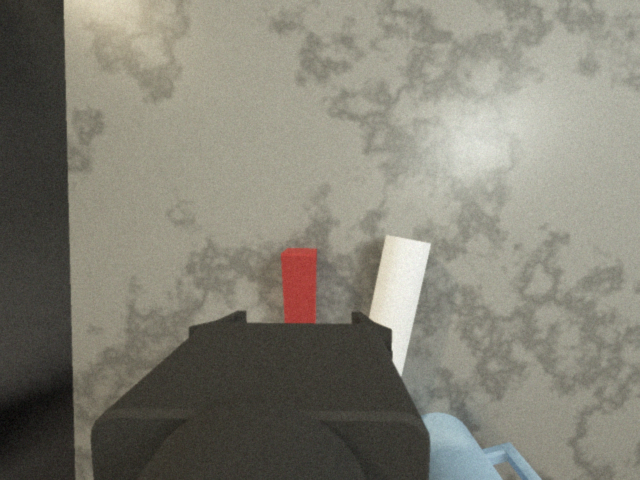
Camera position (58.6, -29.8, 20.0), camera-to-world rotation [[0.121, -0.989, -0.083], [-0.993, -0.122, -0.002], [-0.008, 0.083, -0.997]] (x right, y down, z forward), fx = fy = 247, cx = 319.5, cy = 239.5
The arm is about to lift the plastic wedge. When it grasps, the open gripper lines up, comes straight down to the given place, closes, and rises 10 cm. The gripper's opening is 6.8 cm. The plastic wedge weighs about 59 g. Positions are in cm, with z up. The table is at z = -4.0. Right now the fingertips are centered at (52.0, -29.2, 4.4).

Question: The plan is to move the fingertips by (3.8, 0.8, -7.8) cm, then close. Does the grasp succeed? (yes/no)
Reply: yes
